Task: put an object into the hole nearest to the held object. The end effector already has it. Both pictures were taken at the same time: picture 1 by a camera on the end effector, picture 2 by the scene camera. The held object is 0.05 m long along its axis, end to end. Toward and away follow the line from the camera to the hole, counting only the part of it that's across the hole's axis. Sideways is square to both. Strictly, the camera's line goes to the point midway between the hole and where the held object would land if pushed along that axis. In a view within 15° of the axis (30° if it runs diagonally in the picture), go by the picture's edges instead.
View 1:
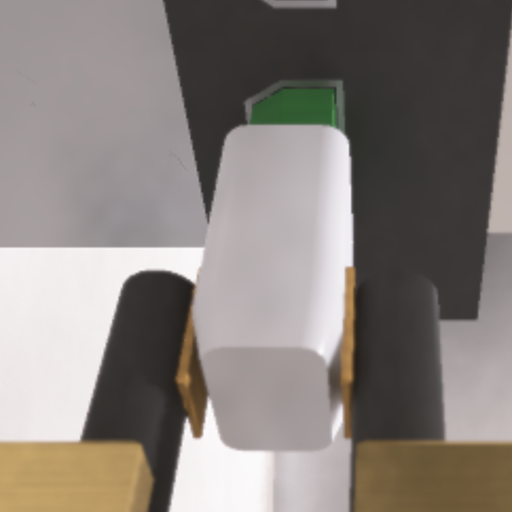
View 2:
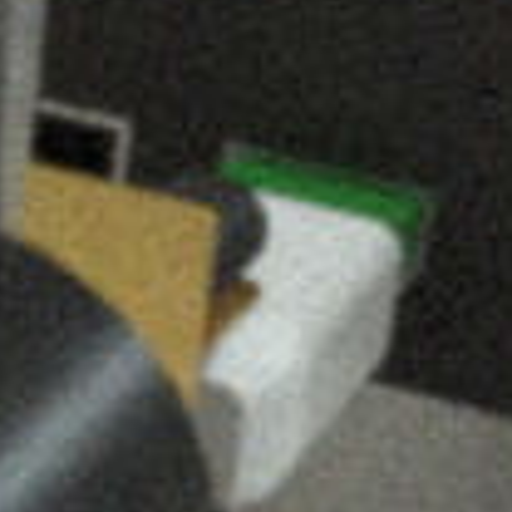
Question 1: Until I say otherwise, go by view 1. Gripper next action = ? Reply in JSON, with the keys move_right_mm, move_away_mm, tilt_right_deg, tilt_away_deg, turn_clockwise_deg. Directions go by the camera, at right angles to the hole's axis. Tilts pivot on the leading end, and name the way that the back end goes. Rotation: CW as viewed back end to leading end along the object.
{"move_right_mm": 0.1, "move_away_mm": 0.0, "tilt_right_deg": 0, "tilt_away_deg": 0, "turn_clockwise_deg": 0}
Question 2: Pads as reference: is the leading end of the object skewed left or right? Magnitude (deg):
0.0°
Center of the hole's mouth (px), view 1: (298,145)
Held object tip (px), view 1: (297,146)
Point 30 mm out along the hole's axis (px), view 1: (283,280)
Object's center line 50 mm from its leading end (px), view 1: (270,399)
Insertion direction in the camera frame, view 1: [0.00, -0.76, 0.65]
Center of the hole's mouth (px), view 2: (320,228)
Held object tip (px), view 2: (320,230)
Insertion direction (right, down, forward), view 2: [0.54, -0.45, 0.71]
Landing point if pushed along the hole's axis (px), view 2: (320,229)
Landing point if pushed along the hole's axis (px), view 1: (297,145)
